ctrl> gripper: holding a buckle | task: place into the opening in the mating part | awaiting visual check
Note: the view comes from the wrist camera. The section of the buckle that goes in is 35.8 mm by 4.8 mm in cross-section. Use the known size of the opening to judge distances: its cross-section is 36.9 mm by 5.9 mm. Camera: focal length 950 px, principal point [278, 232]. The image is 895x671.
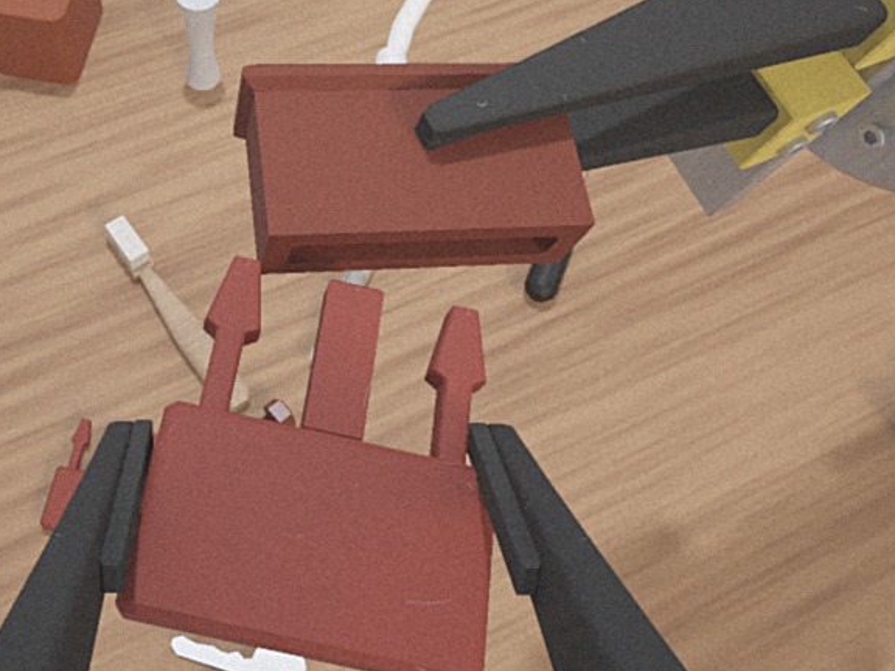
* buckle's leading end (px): [354, 290]
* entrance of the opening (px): [423, 250]
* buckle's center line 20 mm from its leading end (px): [330, 438]
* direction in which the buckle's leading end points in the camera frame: [0.18, -0.85, 0.49]
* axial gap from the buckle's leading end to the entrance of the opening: 5.8 mm
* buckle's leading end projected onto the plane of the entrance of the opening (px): [348, 250]
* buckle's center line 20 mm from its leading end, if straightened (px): [375, 444]

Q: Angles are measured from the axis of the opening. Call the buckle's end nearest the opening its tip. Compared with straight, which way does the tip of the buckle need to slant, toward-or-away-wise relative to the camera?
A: Toward the camera

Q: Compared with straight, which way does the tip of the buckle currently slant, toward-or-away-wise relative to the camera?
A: Away from the camera

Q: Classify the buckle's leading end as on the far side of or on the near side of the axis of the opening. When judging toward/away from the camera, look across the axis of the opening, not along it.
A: near side

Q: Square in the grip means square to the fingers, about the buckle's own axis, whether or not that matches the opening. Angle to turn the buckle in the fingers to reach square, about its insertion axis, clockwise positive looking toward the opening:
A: -7°

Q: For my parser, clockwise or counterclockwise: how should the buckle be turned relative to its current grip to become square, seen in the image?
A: counterclockwise

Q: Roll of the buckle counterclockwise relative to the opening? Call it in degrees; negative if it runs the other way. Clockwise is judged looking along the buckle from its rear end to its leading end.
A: 0
